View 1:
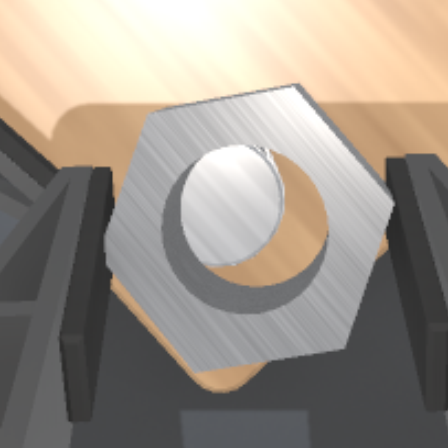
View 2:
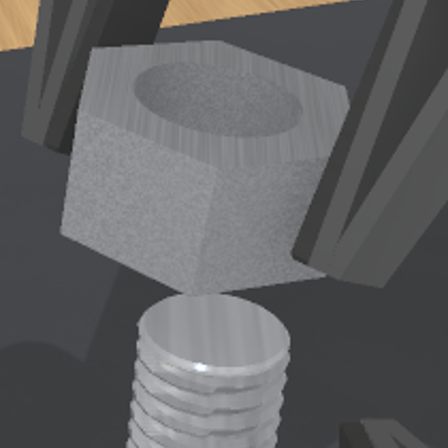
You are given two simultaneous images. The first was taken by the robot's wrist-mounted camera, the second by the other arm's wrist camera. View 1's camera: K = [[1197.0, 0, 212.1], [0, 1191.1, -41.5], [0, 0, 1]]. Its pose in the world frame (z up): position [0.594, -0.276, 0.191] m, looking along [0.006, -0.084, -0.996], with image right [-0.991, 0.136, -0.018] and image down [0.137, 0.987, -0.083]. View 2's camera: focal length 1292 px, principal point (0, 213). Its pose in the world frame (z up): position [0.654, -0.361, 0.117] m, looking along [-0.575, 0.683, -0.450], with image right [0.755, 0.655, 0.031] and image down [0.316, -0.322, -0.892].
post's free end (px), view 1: (218, 201)
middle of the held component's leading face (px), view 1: (255, 210)
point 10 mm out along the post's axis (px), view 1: (217, 212)
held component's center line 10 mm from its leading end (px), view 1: (247, 223)
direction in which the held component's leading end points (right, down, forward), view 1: [0.11, 0.07, 0.99]
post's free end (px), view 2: (214, 328)
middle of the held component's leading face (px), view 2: (192, 219)
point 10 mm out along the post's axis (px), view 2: (225, 242)
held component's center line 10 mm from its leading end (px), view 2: (210, 131)
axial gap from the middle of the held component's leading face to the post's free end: 11.0 mm
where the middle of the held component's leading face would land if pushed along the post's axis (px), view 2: (182, 312)
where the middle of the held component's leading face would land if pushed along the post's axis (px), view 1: (253, 198)
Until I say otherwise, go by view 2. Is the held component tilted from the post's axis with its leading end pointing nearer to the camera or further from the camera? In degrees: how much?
3 deg further
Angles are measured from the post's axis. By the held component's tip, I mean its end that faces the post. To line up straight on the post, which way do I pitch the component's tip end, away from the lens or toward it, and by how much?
Toward the lens, 3°
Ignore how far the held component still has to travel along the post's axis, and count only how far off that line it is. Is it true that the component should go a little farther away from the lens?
No
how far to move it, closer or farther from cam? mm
closer, 2.2 mm
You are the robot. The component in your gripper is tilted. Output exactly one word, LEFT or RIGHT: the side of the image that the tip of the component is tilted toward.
LEFT
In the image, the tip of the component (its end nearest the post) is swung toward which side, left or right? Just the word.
left
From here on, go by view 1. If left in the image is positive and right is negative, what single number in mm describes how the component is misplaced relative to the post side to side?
-4.1 mm
